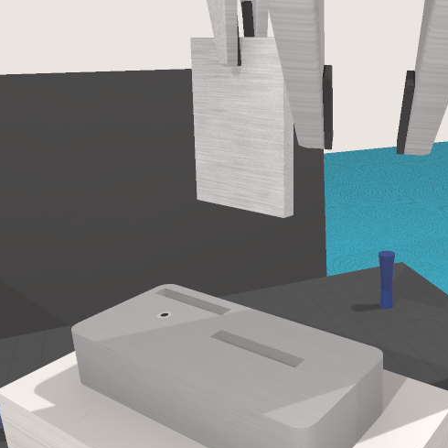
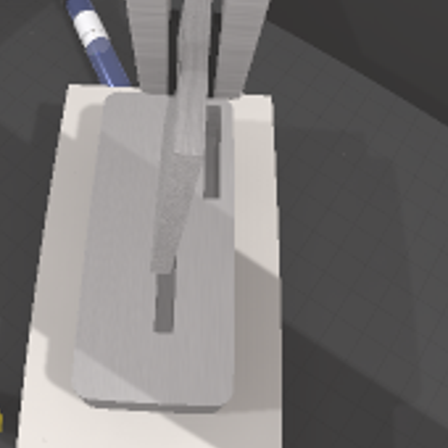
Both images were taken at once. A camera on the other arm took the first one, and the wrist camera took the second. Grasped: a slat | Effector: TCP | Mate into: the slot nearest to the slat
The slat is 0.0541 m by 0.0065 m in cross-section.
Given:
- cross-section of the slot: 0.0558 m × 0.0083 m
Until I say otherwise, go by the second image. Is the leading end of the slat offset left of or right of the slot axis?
Left
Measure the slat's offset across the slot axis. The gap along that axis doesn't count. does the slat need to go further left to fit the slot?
no
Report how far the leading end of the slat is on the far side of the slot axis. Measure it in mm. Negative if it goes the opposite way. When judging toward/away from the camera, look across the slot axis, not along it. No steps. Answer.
-0.2
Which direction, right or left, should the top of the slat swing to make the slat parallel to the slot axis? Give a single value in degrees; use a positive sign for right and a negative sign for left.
-4
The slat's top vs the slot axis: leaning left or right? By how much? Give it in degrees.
Right, 4°
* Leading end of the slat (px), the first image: (243, 207)
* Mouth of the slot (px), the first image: (255, 347)
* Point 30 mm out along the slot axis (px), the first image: (251, 293)
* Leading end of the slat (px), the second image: (166, 199)
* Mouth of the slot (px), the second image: (166, 273)
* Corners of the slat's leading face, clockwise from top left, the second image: (162, 132), (180, 134), (170, 274), (149, 272)
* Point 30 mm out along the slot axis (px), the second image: (168, 248)
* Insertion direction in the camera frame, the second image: [-0.05, 0.52, 0.85]
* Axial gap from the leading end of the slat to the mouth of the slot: 74.4 mm
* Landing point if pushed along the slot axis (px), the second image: (162, 273)
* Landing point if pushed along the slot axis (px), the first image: (253, 349)
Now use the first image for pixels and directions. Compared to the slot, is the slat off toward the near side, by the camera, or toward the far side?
Toward the near side, 1.5 mm.
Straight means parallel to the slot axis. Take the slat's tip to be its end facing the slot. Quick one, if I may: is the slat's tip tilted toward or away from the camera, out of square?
Toward
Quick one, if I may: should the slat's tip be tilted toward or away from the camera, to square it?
Away
